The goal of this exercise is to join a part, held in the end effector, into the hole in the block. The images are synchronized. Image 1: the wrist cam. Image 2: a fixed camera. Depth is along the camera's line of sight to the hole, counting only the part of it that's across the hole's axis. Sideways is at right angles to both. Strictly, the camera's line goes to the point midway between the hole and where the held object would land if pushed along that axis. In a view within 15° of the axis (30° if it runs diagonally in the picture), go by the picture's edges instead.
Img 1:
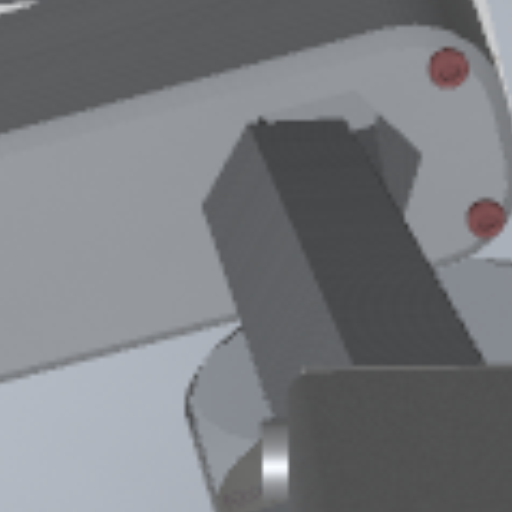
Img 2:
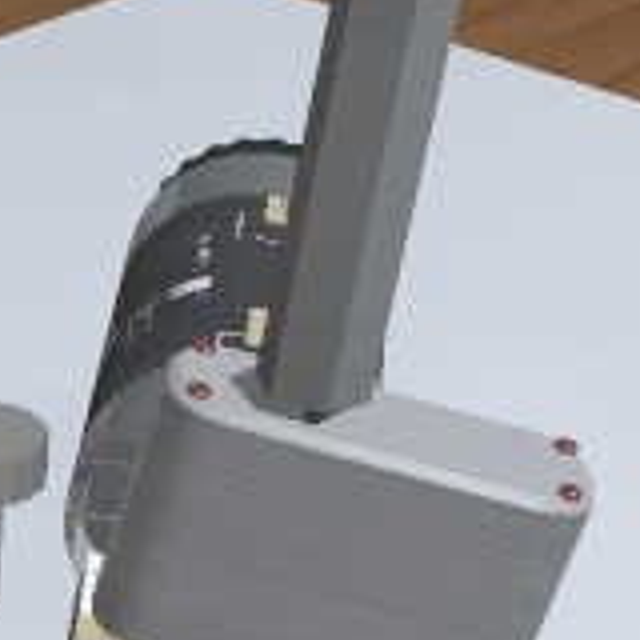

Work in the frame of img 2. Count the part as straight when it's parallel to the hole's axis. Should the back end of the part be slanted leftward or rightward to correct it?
It should be slanted rightward.

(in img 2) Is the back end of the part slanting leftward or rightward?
It slants leftward.

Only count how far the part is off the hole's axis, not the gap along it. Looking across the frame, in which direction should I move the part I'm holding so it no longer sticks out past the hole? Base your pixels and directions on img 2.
To the left.

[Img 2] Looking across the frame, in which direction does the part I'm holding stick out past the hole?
To the right.

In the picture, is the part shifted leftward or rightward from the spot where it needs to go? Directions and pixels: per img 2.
It's shifted rightward.

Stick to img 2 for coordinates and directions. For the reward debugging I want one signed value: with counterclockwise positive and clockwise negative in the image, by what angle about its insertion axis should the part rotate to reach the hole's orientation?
15°
